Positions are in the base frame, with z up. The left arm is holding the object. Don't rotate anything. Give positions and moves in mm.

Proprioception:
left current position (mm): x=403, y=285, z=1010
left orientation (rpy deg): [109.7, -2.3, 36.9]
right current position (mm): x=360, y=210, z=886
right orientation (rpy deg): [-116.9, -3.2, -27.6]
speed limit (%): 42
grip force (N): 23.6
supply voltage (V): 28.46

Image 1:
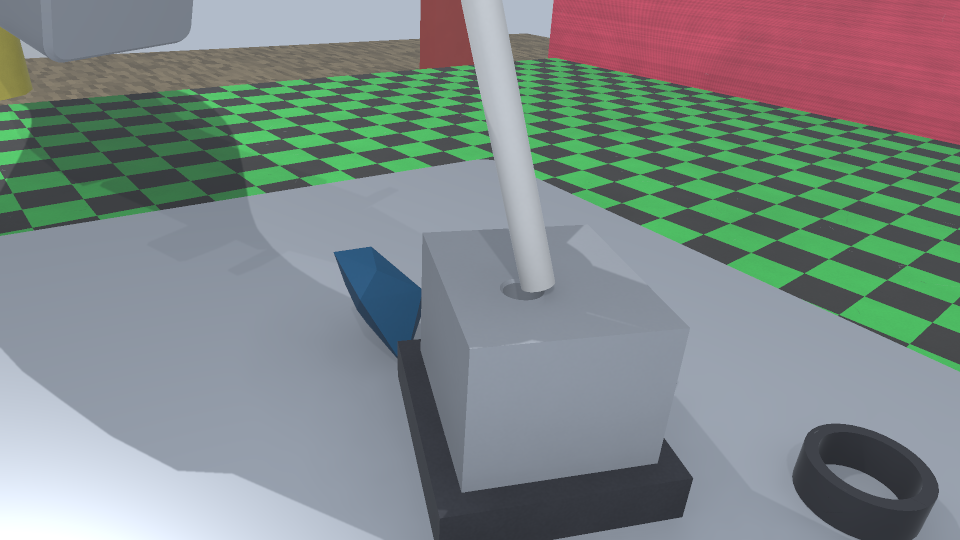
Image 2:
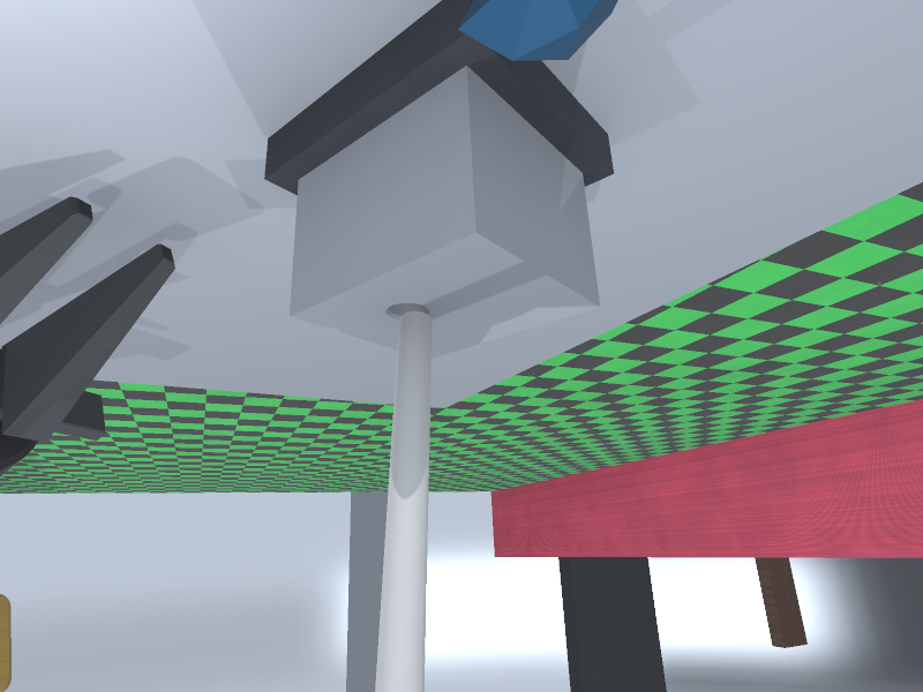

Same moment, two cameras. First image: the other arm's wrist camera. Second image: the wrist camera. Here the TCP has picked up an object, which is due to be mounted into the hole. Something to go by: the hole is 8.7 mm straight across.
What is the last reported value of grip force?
23.6 N
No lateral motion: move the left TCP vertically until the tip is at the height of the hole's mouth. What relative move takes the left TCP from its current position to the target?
x=0, y=0, z=-1
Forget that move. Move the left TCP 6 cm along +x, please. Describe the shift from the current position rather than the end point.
x=60, y=0, z=0
